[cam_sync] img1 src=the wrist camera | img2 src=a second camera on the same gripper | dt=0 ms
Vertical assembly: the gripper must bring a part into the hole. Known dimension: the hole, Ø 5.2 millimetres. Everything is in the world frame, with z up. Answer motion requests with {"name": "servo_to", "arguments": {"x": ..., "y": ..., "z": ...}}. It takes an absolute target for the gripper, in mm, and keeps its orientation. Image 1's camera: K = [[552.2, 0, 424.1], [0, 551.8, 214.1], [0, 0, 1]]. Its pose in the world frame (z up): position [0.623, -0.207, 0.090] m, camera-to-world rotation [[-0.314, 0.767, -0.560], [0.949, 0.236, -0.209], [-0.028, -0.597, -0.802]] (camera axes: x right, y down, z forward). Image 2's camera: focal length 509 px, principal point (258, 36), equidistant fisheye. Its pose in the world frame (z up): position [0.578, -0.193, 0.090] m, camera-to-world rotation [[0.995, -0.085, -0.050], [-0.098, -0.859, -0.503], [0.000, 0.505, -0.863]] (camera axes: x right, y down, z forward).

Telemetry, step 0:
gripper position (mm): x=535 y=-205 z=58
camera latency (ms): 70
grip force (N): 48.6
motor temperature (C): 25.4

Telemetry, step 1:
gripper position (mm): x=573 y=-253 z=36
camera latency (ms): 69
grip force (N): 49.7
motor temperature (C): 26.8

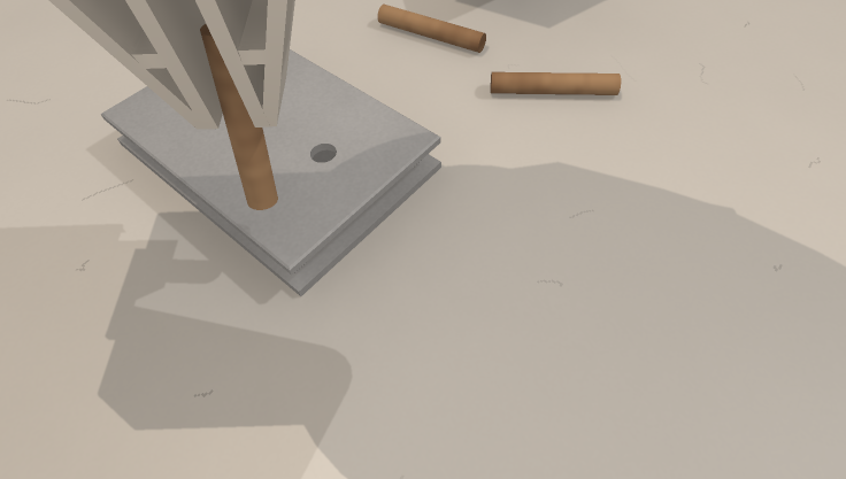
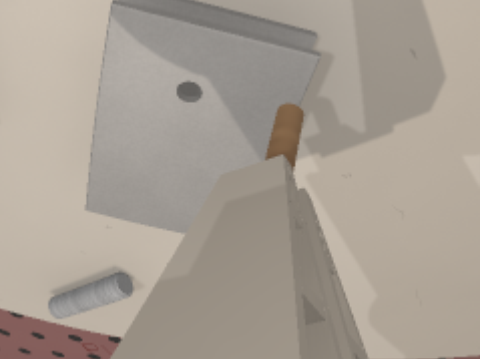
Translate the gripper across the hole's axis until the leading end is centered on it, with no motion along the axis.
{"name": "servo_to", "arguments": {"x": 553, "y": -253, "z": 36}}
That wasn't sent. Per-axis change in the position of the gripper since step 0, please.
x=38 y=-48 z=-22
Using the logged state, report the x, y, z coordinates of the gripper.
x=573 y=-253 z=36
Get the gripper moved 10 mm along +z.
{"name": "servo_to", "arguments": {"x": 573, "y": -253, "z": 46}}
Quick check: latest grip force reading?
49.7 N
